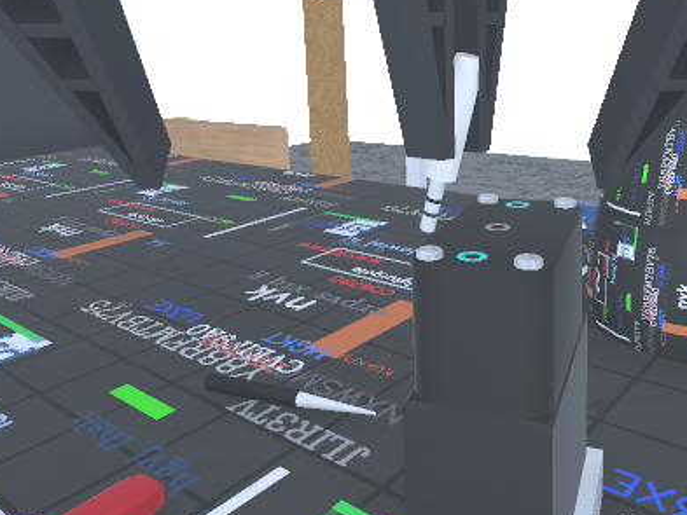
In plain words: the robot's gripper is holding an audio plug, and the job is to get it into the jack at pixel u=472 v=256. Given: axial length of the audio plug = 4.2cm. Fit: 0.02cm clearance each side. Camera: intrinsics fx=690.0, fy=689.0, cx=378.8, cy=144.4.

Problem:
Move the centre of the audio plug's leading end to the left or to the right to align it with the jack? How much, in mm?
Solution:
right, 10.4 mm

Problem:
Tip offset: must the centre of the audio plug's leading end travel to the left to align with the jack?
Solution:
no

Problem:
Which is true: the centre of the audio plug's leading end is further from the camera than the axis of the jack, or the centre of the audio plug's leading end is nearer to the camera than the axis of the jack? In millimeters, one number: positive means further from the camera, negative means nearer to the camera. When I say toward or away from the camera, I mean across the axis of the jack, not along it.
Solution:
0.2

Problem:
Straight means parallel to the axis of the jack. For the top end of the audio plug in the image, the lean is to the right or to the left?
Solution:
right

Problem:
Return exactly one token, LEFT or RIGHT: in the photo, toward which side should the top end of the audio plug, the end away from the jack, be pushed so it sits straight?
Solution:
LEFT

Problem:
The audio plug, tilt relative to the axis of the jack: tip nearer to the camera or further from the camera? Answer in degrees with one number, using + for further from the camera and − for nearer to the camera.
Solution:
9

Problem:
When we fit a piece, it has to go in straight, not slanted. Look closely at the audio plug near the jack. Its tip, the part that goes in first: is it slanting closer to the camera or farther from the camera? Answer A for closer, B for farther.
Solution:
B
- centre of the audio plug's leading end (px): (426, 230)
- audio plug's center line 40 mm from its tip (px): (465, 65)
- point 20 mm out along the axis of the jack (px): (470, 172)
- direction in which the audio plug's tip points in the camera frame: [-0.19, 0.93, 0.31]
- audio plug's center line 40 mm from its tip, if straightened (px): (421, 59)
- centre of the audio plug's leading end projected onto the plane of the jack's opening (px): (427, 256)
